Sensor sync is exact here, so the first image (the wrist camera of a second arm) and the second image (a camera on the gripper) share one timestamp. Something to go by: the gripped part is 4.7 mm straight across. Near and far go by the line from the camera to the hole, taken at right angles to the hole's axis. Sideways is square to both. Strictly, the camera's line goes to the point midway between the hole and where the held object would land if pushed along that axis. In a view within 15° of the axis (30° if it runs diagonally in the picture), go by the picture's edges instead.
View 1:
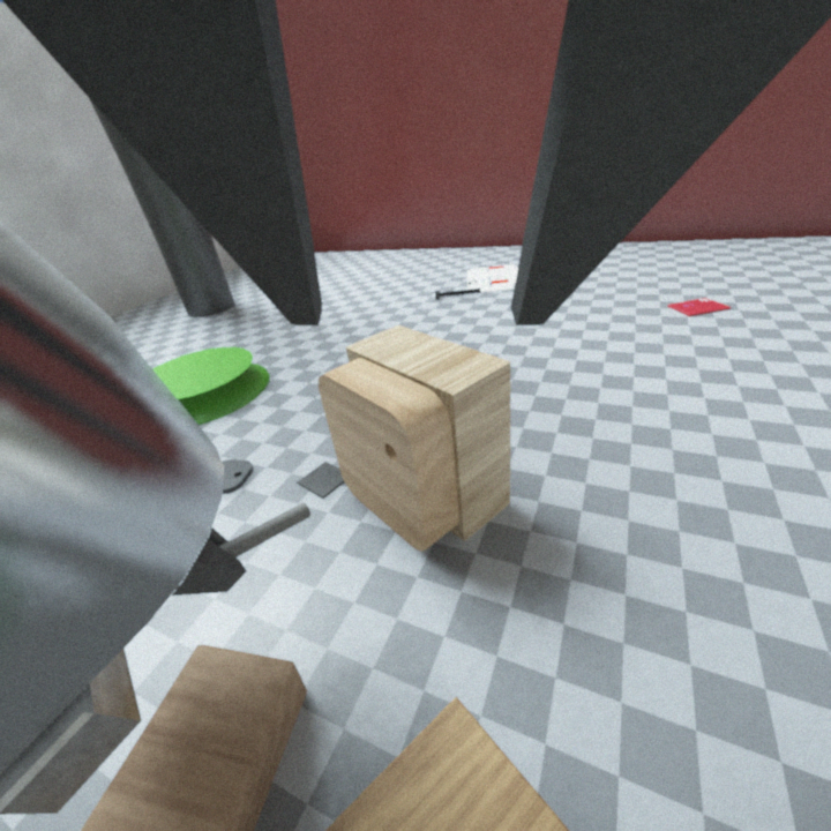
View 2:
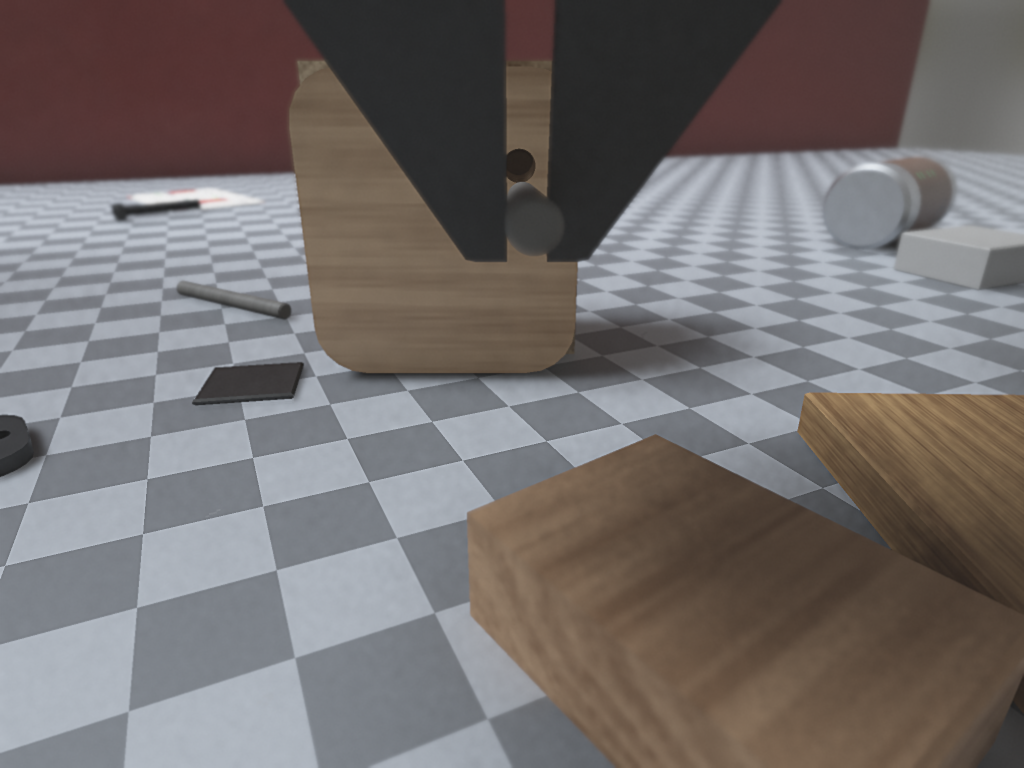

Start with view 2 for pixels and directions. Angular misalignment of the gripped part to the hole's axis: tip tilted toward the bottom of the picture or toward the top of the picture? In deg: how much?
down, 5 deg
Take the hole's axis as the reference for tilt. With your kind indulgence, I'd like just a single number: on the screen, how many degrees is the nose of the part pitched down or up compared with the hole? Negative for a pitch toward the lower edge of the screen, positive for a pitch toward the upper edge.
-5°
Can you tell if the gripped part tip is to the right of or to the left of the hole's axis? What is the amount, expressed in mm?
right, 0.2 mm
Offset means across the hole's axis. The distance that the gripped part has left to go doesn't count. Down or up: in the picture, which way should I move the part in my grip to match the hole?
up
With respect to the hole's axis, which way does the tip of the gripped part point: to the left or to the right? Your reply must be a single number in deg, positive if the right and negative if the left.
0
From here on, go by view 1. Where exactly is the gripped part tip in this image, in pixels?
[307, 509]
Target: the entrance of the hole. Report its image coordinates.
[390, 452]
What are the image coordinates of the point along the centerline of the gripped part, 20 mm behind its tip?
[240, 545]
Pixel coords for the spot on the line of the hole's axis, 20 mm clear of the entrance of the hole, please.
[339, 483]
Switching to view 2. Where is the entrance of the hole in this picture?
[519, 166]
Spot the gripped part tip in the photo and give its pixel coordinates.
[522, 198]
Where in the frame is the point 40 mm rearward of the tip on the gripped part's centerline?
[531, 218]
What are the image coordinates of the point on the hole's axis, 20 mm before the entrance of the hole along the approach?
[520, 176]
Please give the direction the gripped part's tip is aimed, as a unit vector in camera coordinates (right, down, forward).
[-0.01, -0.32, 0.95]
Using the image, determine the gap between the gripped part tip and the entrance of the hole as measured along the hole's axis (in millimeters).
31.8 mm
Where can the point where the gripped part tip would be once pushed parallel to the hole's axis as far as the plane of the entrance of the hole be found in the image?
[519, 176]
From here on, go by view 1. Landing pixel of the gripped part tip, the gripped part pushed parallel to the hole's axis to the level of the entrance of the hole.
[391, 457]
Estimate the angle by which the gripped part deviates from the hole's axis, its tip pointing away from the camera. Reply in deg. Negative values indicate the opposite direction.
3
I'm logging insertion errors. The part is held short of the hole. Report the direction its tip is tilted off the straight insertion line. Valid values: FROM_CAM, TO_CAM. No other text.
FROM_CAM
